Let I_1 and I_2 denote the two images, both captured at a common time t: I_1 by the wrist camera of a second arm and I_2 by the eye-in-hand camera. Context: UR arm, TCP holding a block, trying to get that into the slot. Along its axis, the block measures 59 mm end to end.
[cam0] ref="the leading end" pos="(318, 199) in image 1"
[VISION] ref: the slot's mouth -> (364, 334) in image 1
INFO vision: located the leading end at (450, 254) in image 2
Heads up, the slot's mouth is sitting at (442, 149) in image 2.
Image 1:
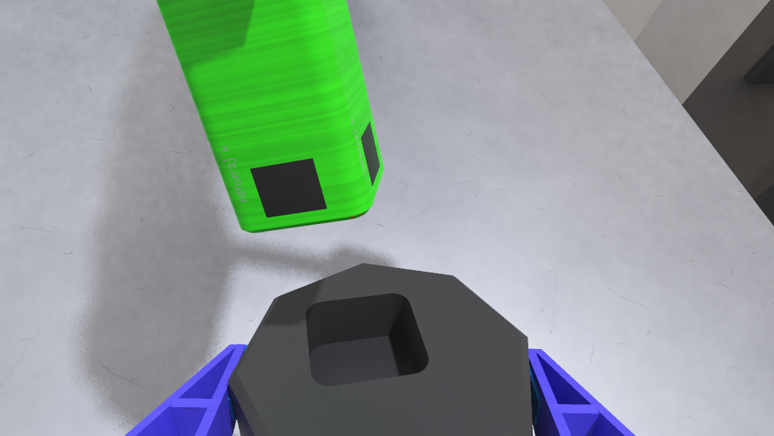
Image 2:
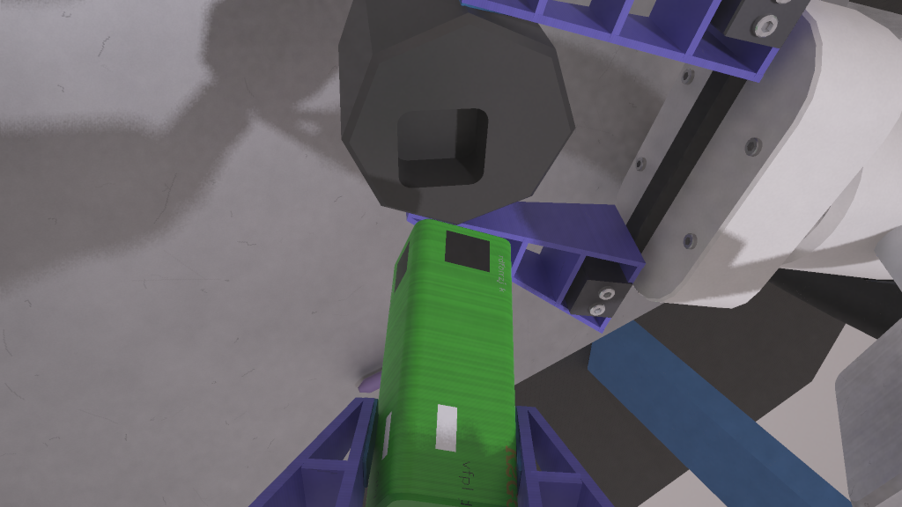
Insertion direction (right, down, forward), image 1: [-0.02, 0.84, 0.55]

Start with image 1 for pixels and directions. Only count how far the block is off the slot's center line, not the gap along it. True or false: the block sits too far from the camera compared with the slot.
True

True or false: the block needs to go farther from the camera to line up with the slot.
False
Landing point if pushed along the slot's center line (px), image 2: (432, 174)
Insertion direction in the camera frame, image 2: [-0.15, -0.67, 0.73]
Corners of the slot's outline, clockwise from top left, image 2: (396, 111), (489, 107), (482, 183), (399, 188)
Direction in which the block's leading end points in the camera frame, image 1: [0.21, 0.89, 0.41]
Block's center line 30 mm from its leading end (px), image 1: (268, 27)

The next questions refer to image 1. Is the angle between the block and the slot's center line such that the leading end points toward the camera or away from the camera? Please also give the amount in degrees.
Toward, 10°

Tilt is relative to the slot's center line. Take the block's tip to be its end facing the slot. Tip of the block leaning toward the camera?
Yes
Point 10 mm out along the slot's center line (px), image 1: (364, 300)
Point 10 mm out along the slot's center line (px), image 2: (447, 170)

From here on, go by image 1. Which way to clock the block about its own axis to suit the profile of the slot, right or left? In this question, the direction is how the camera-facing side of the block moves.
Right

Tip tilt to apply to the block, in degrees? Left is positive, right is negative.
+12°

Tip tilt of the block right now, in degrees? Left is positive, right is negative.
-12°
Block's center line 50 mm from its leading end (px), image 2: (440, 467)
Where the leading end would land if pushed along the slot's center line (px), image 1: (326, 331)

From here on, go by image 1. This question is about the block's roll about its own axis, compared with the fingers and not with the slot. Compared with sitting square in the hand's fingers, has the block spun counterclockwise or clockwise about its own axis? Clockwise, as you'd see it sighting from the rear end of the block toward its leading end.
Clockwise

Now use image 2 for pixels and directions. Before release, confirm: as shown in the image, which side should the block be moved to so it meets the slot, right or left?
Right

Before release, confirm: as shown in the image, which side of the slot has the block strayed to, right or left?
Left
